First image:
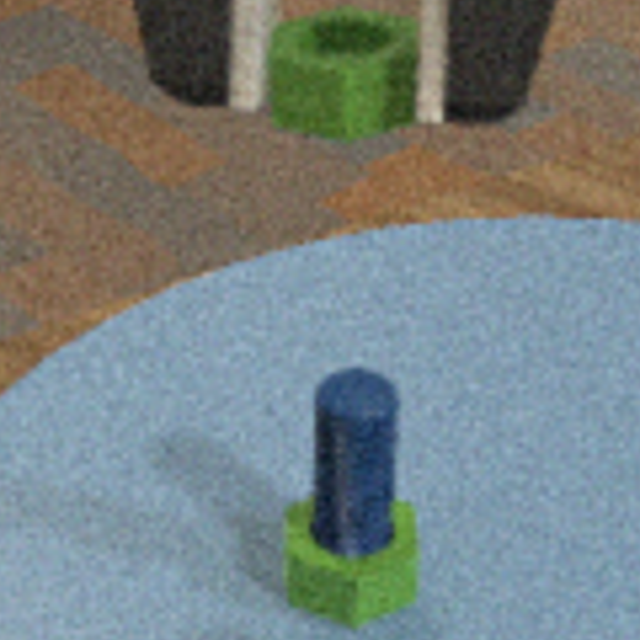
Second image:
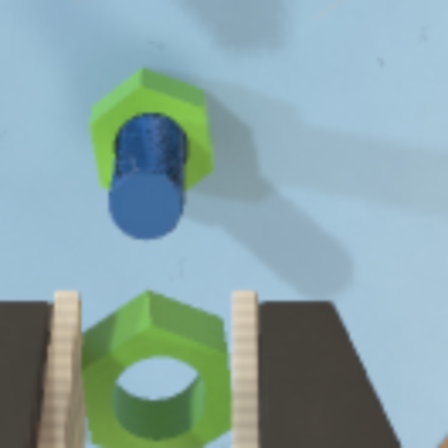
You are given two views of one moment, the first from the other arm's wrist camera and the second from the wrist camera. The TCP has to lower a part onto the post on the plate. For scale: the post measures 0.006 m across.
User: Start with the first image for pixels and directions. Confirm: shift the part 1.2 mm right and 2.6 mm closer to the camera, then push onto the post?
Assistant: Not yet. Swing the part's tail end 4.3 deg right and 4.1 deg closer to the camera, pivoting on its leading end. Then make that move, and push it straight on.
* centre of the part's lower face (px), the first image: [348, 109]
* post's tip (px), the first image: [357, 391]
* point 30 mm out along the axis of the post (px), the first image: [370, 2]
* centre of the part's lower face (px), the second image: [155, 359]
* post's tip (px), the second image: [145, 206]
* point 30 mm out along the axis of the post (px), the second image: [127, 390]
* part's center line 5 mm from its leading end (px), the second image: [159, 398]
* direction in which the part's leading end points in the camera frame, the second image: [-0.08, -0.39, 0.92]
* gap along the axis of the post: 20.9 mm
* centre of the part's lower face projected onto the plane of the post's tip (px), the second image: [164, 236]
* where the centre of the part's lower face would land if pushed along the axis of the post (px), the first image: [340, 369]
